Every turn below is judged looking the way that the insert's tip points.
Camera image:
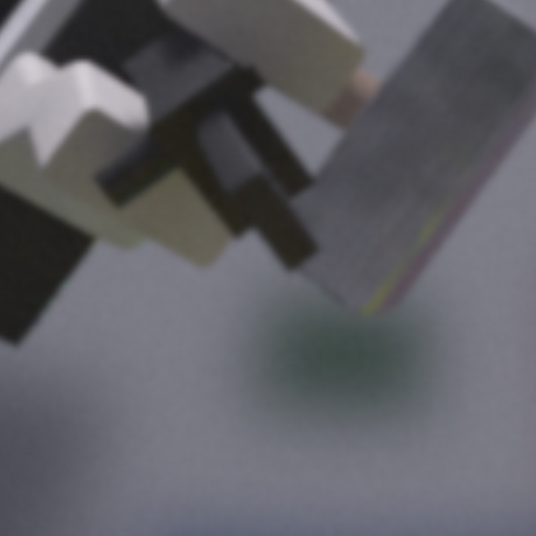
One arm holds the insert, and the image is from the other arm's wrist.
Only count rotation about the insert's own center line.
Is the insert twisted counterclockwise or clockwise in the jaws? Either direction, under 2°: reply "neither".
Counterclockwise
